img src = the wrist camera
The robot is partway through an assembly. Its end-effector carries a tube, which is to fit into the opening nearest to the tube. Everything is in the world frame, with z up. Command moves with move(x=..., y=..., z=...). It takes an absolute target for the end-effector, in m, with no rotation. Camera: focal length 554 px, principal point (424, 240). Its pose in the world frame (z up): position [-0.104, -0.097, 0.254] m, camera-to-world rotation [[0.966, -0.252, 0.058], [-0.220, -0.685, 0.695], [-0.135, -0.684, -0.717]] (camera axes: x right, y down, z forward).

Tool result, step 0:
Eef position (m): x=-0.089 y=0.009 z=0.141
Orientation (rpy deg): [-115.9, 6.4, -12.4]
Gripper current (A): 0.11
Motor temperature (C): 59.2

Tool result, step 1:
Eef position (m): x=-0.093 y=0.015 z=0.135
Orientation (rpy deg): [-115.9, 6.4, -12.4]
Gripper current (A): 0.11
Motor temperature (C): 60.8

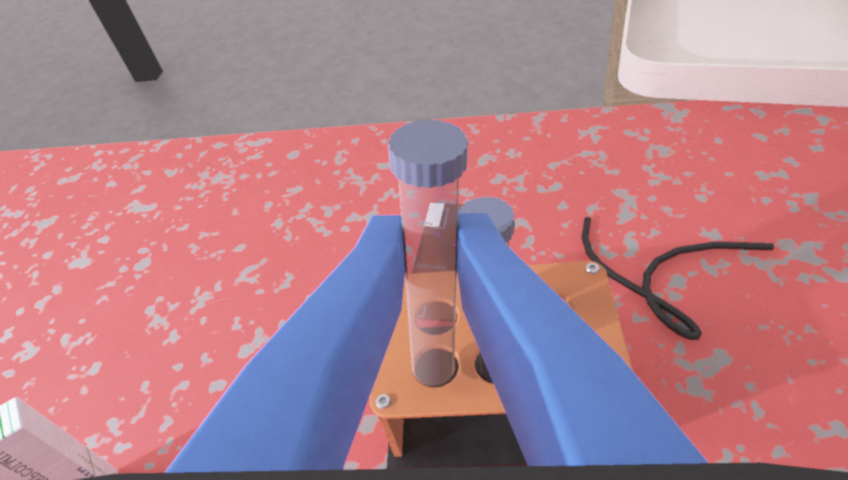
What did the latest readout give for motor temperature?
60.8 C
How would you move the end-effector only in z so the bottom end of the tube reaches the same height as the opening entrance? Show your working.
Now at x=-0.093 y=0.015 z=0.135
Move by x=0.000 y=0.000 z=-0.007
x: -0.093 + 0.000 = -0.093
y: 0.015 + 0.000 = 0.015
z: 0.135 - 0.007 = 0.128
Final answer: move(x=-0.093, y=0.015, z=0.128)
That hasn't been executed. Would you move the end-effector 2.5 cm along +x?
move(x=-0.068, y=0.015, z=0.135)
